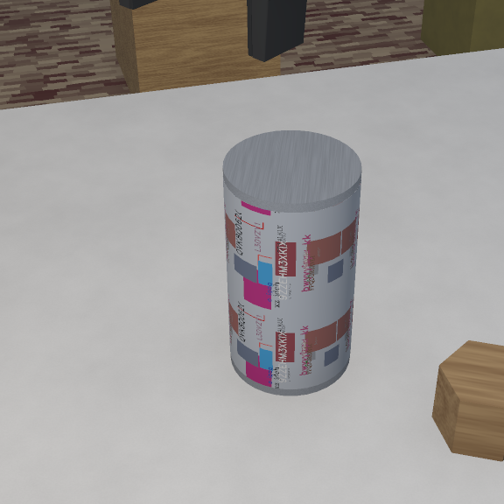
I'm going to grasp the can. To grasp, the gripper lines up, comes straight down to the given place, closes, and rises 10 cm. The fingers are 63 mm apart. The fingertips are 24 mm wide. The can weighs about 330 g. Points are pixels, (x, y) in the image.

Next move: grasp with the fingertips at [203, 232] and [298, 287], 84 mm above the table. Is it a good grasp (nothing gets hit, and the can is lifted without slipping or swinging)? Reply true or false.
false
